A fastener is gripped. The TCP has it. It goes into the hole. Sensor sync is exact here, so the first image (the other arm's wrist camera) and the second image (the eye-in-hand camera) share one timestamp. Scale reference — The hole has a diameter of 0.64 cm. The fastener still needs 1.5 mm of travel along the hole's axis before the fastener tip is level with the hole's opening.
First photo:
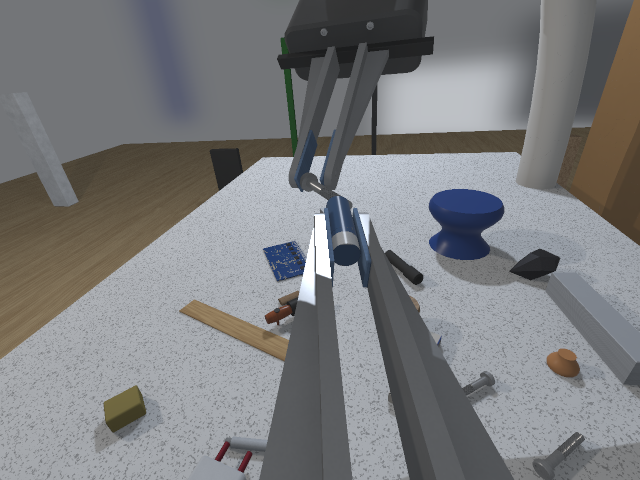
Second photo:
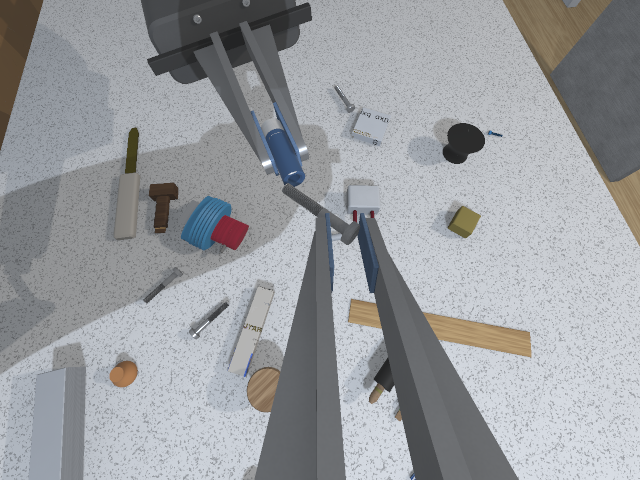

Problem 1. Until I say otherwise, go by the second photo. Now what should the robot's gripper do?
Swing the fastener's rear end 29° left and 7° closer to the camera, pivoting on its leading end. Shift the fastener 5.8 mm right and 1.1 mm closer to the camera. Then guide it straight in.
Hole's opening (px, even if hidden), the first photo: (337, 205)
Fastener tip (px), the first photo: (348, 206)
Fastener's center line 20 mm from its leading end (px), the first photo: (327, 193)
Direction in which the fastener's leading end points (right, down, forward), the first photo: [0.50, 0.44, -0.75]
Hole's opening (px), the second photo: (294, 180)
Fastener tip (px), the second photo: (285, 187)
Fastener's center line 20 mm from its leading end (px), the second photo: (315, 209)
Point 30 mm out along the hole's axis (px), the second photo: (315, 227)
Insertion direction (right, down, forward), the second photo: [-0.35, -0.82, 0.44]
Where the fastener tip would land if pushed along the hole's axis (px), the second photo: (284, 185)
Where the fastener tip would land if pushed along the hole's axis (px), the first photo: (348, 208)

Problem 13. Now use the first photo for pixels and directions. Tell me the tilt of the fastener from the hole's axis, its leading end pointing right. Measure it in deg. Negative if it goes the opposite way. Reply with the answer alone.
30

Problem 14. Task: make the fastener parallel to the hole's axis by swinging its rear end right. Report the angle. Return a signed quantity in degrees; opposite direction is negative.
30
